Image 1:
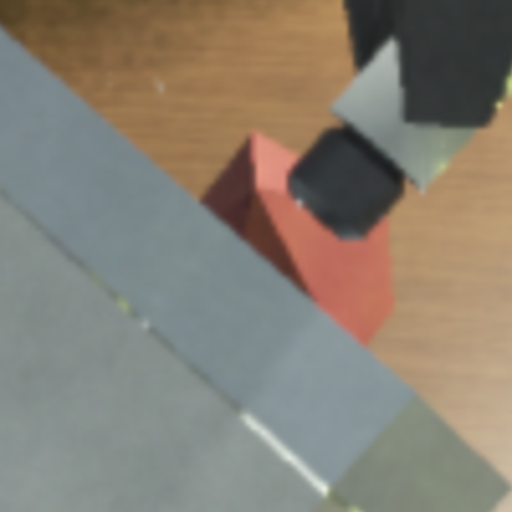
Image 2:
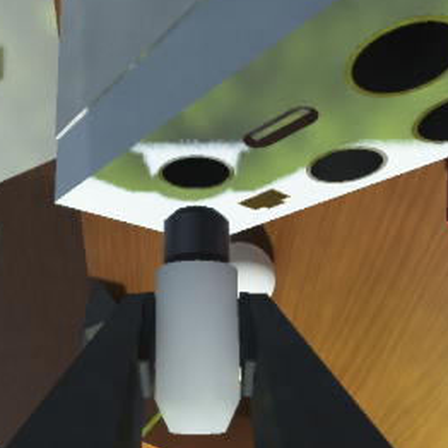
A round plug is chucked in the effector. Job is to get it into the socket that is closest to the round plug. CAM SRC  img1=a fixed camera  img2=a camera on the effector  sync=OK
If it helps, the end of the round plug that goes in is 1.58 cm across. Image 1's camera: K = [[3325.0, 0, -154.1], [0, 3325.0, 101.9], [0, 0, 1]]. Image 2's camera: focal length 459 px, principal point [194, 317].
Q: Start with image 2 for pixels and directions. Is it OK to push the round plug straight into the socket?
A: Yes. It's lined up and straight, so slide it straight in.
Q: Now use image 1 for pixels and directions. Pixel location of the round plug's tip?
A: [315, 217]
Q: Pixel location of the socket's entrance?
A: [270, 267]
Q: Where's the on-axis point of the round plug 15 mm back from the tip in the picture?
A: [380, 144]
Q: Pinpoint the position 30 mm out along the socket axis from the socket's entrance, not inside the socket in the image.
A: [401, 122]
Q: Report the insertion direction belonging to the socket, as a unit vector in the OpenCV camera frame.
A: [-0.67, 0.74, 0.03]
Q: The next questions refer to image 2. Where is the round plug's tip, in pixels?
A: [196, 214]
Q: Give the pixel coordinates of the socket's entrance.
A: [196, 173]
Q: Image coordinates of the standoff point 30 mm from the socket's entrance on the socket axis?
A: [196, 295]
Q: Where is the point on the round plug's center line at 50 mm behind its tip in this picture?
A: [197, 429]
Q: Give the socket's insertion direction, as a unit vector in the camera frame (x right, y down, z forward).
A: [-0.01, -0.99, 0.15]
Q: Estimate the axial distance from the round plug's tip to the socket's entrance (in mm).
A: 10.3 mm
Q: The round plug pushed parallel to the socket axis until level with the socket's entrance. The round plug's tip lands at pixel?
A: [196, 173]
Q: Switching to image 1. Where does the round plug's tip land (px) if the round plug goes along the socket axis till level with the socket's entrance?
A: [270, 267]
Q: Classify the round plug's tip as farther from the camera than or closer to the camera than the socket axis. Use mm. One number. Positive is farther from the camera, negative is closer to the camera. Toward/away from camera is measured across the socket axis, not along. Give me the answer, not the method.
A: 0.0
